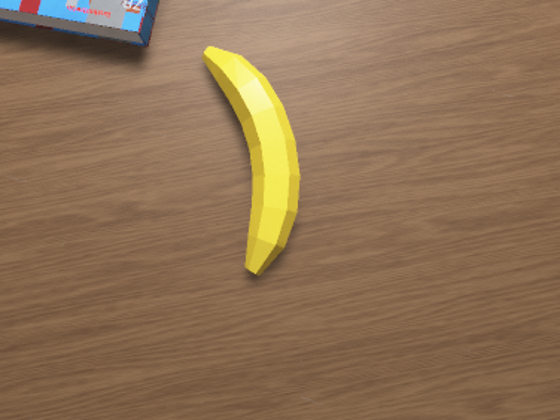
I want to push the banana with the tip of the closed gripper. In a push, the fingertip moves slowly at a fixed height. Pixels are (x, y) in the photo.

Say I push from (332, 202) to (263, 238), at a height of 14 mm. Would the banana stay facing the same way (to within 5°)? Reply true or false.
false
